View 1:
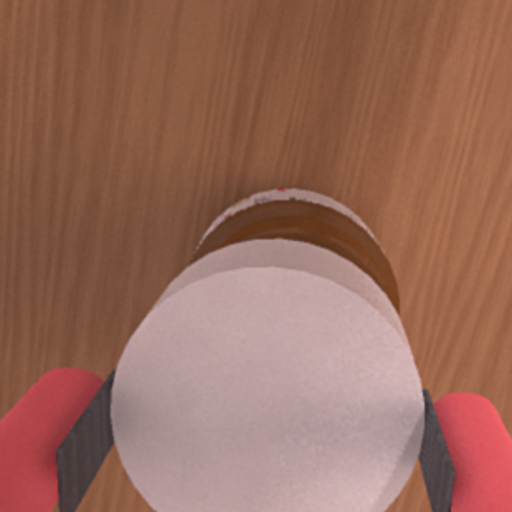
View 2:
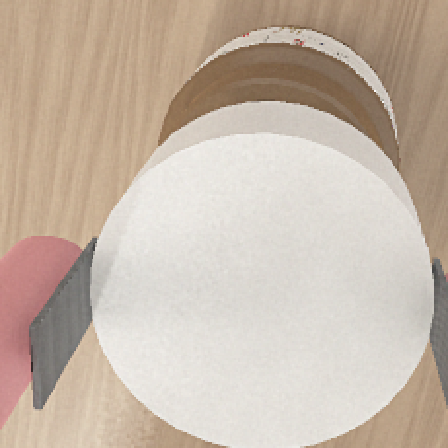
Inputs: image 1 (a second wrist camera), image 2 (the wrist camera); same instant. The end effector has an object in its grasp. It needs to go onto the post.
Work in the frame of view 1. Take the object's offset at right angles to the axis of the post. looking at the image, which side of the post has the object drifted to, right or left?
left
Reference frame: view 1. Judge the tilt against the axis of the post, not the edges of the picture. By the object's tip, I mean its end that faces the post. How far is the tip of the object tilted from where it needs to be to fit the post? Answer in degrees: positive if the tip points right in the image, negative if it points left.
+2°
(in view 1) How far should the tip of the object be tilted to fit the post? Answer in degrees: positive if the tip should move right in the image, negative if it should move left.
-2°
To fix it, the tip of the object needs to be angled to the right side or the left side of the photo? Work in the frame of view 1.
It needs to be angled to the left side.
